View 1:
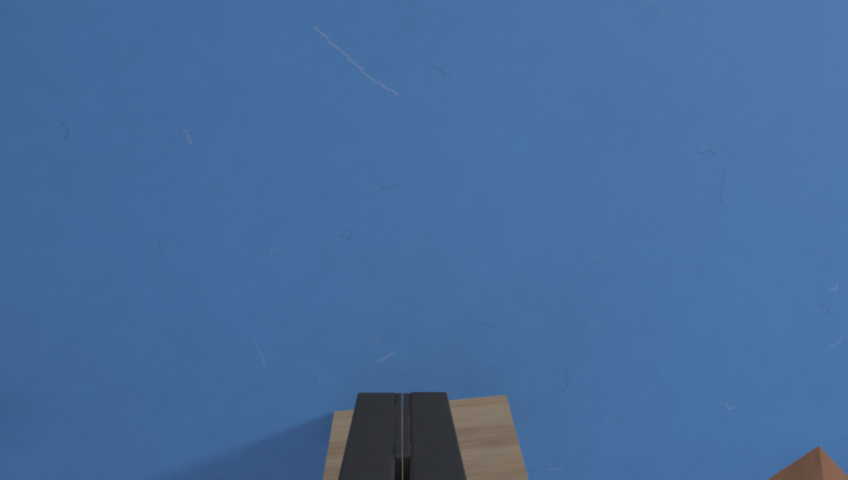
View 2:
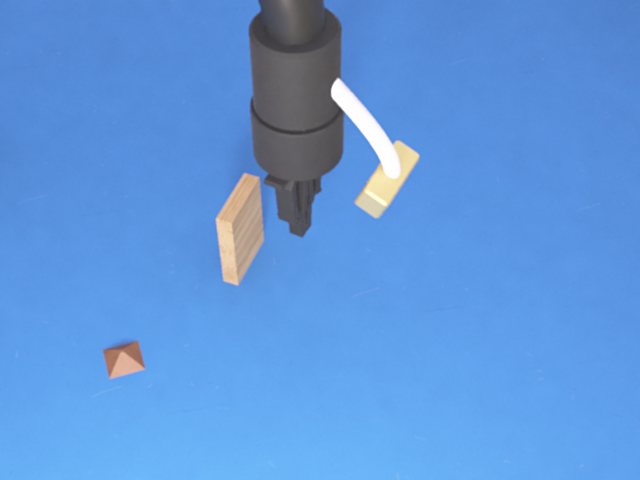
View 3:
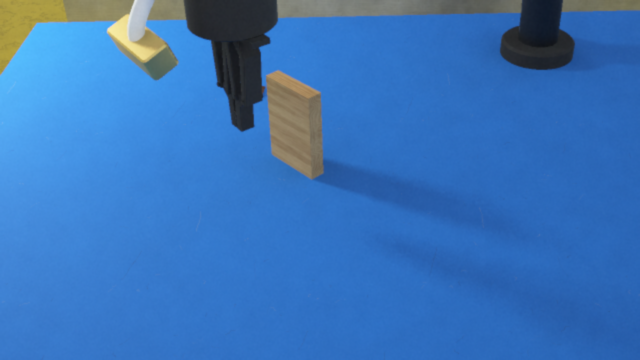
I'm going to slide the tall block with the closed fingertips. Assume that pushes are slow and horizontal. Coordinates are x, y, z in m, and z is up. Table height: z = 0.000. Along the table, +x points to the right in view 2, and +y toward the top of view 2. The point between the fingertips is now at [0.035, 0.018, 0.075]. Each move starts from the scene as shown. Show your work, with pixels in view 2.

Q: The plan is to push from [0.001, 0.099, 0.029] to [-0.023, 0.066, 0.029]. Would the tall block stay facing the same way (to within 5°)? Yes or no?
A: Center of mass: [241, 230]
Path: [269, 198] to [244, 223]
Looking along the push, its line passes 0.013 m right of the center of mass.
Pushing on the right turns it counterclockwise.
Answer: No

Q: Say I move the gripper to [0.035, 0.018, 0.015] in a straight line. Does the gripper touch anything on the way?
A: Path of the gripper's tip: [300, 228] to [301, 268]
Height above the table: 0.075 m to 0.015 m
Nothing is in the way.
Answer: No.
